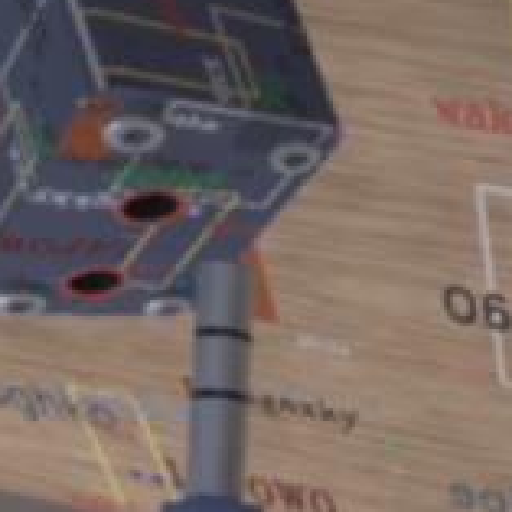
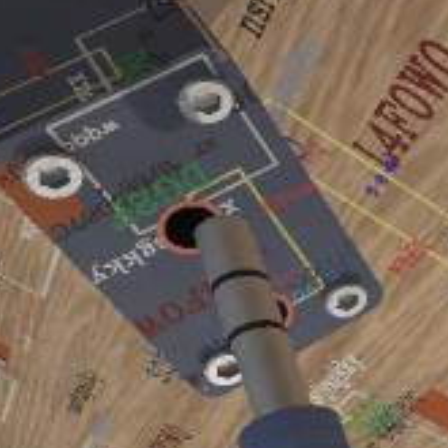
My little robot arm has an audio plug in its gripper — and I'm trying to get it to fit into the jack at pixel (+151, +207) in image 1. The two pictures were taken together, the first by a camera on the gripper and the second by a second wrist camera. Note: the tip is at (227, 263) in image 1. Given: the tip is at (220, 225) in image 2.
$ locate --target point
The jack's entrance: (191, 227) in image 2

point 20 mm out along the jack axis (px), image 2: (247, 311)
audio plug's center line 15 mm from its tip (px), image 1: (220, 383)

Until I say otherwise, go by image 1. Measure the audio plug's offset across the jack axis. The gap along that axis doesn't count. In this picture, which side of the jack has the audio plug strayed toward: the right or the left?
It has strayed toward the right.

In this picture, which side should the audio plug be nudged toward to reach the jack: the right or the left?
It should be nudged toward the left.
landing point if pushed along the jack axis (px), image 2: (189, 180)
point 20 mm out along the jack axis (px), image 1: (200, 352)
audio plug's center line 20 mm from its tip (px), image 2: (265, 358)
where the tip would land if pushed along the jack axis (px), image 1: (199, 182)

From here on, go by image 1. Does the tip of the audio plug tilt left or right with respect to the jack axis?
right

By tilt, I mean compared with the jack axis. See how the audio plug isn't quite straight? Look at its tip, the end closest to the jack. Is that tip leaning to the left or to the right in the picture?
Right

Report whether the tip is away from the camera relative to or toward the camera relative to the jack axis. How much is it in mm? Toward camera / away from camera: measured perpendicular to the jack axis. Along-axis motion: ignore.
4 mm toward

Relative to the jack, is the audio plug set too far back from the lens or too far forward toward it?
Too far forward toward the lens, 4 mm.
